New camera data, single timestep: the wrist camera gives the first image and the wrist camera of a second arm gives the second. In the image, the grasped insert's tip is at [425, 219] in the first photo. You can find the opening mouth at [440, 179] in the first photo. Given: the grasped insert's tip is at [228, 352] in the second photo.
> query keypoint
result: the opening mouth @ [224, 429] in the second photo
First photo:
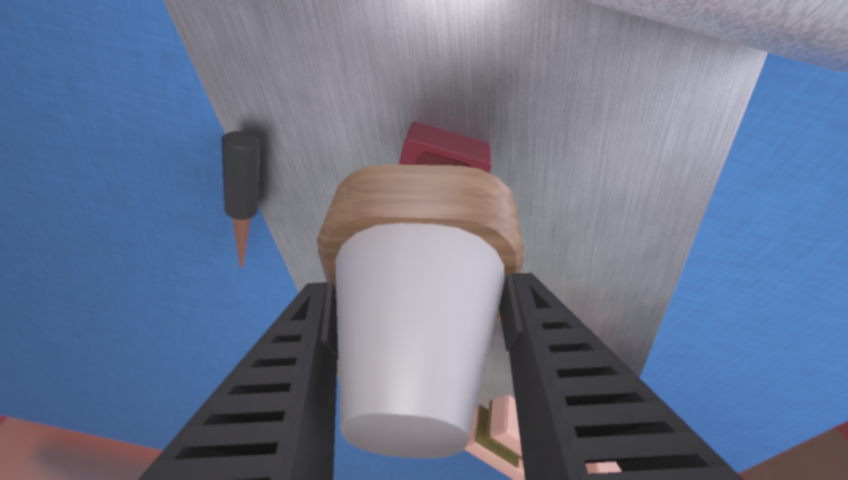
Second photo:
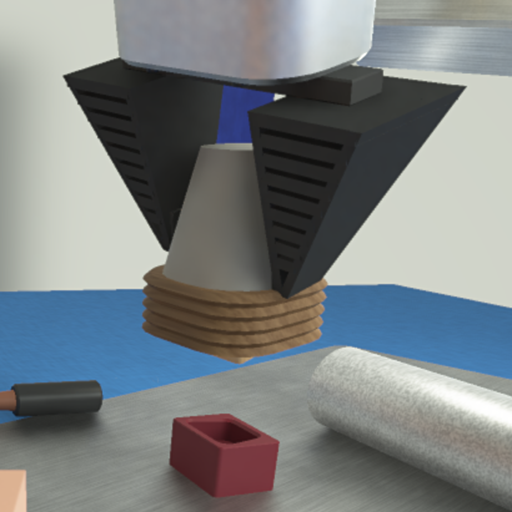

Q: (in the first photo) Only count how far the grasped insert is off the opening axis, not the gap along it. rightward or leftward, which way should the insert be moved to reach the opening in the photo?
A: rightward
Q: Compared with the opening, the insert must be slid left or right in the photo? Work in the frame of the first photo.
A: Right
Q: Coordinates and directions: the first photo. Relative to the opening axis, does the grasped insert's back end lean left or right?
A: right
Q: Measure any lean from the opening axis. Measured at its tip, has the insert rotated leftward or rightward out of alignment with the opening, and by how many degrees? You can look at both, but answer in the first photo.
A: Leftward, 3.4°
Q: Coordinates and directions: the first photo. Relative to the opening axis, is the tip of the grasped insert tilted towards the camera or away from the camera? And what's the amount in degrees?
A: towards, 5.7°
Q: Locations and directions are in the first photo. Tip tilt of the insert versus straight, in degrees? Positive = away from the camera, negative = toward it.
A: -5.7°
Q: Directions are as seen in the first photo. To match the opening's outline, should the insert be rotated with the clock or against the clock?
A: with
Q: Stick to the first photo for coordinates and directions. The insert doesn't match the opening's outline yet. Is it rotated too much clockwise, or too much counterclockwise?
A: It's rotated too much counterclockwise.
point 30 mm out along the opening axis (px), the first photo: [432, 223]
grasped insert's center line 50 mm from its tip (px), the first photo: [412, 358]
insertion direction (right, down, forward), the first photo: [0.11, -0.61, 0.79]
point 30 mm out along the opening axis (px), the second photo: [233, 347]
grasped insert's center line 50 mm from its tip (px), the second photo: [238, 204]
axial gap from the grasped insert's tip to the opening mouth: 27.9 mm
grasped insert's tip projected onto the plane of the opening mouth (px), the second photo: [219, 427]
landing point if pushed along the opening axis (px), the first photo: [433, 178]
